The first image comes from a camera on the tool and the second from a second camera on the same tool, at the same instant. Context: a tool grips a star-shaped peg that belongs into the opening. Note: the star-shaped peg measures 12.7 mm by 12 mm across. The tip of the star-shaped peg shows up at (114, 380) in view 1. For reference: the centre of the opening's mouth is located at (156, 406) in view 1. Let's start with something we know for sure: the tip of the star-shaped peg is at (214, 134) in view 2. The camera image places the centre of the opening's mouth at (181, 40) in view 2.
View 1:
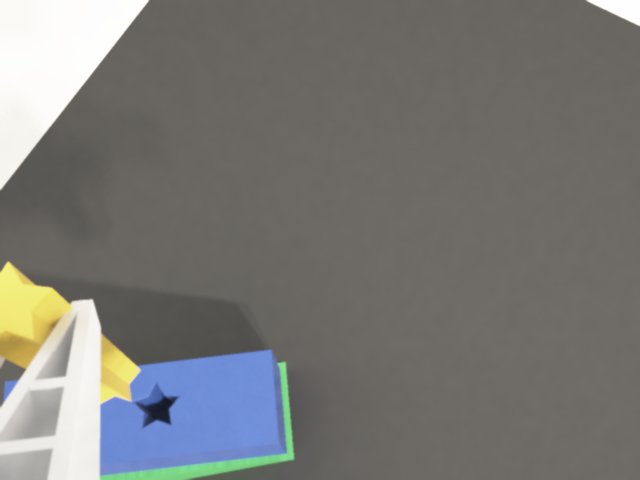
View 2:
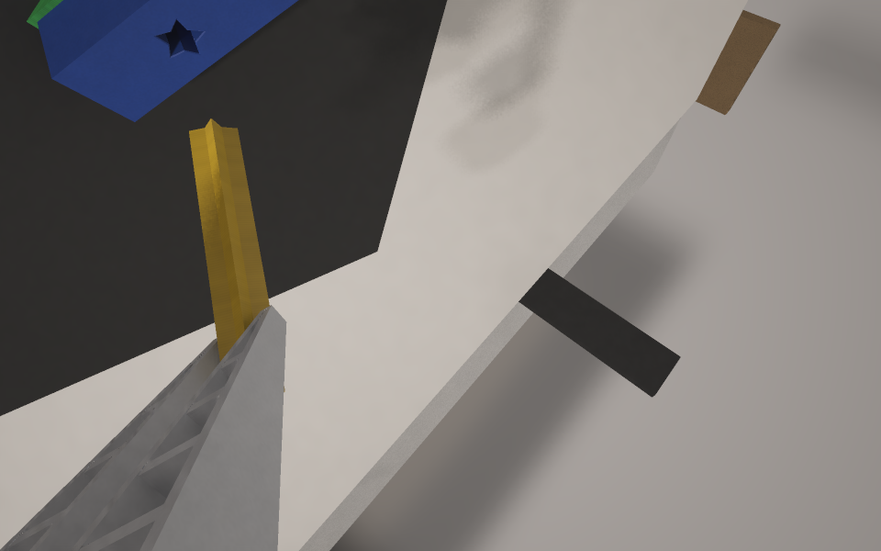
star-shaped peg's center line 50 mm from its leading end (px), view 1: (58, 341)
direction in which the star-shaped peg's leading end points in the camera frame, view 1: [-0.07, 0.33, 0.94]
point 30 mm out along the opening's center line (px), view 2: (209, 114)
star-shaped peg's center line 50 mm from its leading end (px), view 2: (239, 292)
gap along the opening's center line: 38.3 mm
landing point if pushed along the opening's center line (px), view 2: (179, 38)
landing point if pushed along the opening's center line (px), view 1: (156, 409)
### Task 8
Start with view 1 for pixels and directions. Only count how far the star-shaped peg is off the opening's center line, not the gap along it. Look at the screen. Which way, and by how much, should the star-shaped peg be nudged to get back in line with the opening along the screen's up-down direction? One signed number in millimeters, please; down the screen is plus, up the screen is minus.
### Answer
-0.9 mm
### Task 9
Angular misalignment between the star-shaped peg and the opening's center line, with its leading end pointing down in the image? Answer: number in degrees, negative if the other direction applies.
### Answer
-5
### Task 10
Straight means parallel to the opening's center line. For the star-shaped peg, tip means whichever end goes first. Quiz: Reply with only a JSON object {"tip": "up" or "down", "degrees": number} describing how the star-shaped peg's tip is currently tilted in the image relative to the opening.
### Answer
{"tip": "up", "degrees": 5}
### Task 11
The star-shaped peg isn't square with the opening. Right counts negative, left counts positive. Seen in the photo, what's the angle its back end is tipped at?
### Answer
-7°
